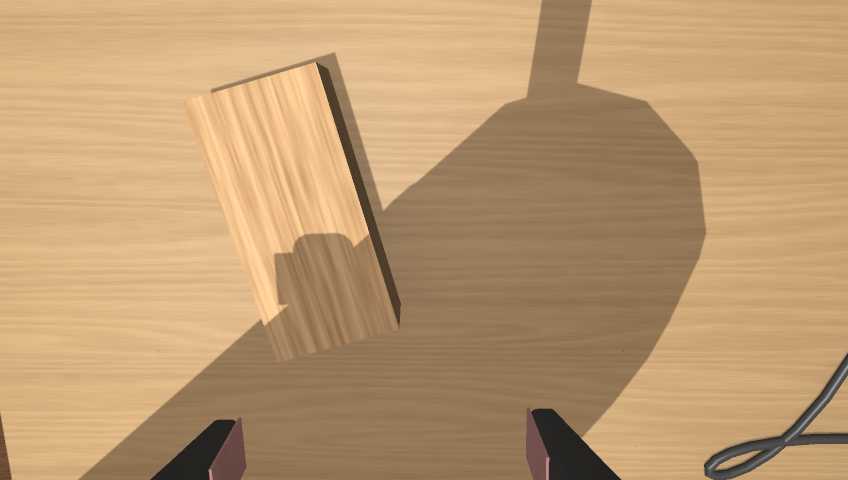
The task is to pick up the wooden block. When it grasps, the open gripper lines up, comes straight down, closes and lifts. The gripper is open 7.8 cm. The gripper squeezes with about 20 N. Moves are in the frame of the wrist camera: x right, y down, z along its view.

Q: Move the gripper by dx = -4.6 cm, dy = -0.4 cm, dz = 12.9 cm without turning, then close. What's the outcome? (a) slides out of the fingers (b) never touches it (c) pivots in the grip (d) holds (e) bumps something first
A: a

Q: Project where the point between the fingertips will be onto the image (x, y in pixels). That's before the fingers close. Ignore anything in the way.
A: (312, 339)
